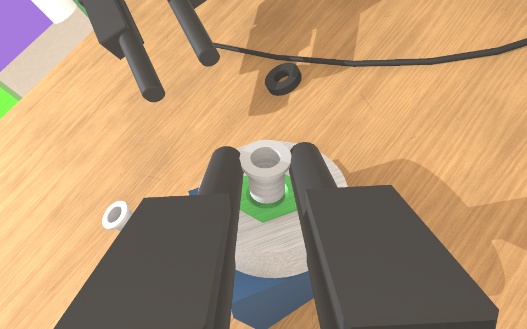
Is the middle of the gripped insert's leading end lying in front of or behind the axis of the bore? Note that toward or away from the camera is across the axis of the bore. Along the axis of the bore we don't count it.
in front

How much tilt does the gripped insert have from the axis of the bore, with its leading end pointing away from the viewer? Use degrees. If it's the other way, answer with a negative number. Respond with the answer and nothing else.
+4

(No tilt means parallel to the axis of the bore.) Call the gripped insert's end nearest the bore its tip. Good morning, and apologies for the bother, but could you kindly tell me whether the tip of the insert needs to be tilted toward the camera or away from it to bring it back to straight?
Toward

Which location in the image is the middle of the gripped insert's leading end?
(267,189)

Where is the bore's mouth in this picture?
(267,192)

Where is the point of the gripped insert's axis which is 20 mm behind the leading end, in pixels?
(265,158)

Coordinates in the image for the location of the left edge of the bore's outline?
(249,193)

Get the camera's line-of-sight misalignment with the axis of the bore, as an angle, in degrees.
43 degrees

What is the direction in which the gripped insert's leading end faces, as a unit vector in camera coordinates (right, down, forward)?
[0.04, 0.69, 0.73]

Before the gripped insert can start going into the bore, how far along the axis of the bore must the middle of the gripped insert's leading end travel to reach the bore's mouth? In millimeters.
5 mm

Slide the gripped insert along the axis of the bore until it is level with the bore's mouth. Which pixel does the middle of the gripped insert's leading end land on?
(267,196)

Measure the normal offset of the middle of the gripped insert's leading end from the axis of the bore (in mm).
3 mm
